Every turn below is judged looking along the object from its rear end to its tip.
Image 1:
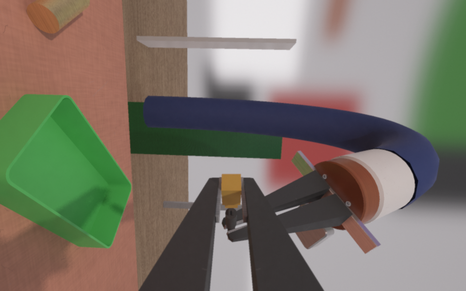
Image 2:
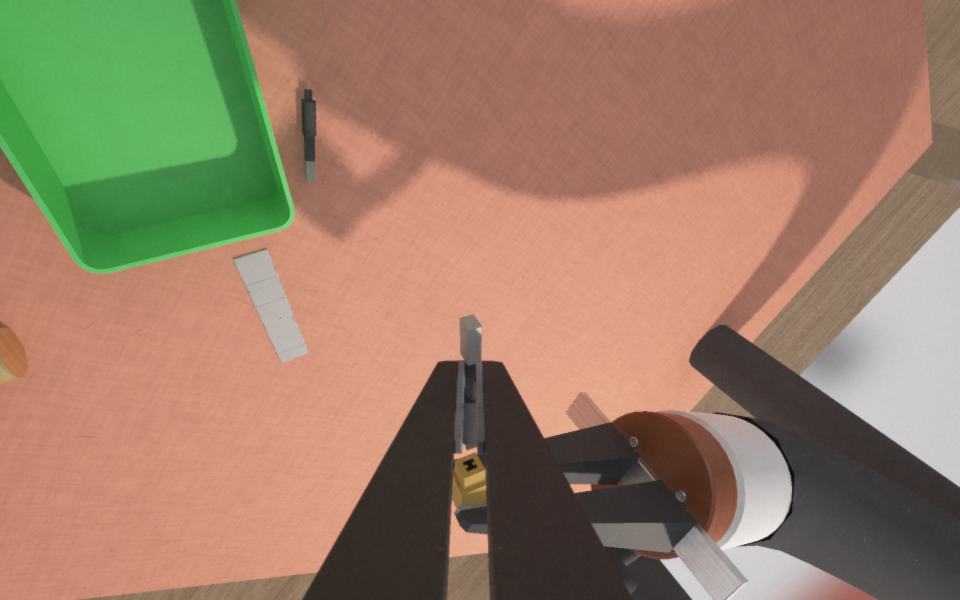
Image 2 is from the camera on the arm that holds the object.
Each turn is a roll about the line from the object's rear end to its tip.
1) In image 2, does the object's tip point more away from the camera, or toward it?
away
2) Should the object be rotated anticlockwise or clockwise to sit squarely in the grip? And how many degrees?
25° clockwise
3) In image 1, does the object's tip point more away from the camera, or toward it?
toward
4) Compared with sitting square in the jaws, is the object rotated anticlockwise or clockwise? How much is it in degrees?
25° anticlockwise
